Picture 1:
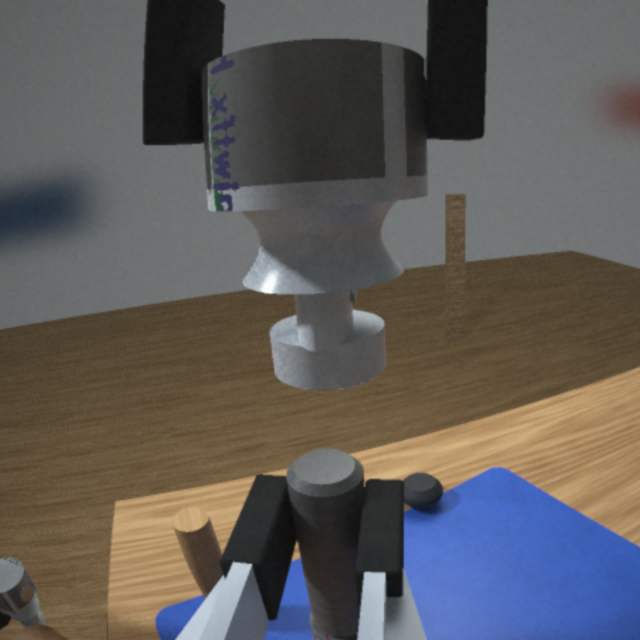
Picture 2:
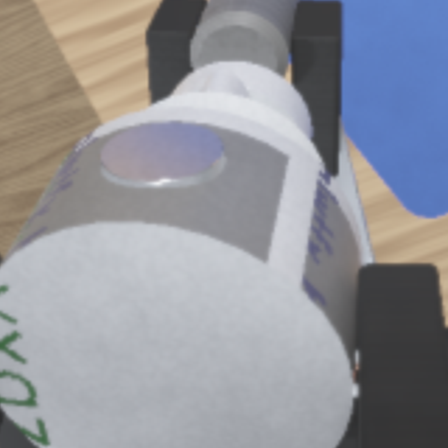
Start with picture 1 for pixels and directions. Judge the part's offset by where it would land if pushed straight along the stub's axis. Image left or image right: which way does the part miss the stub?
Image right
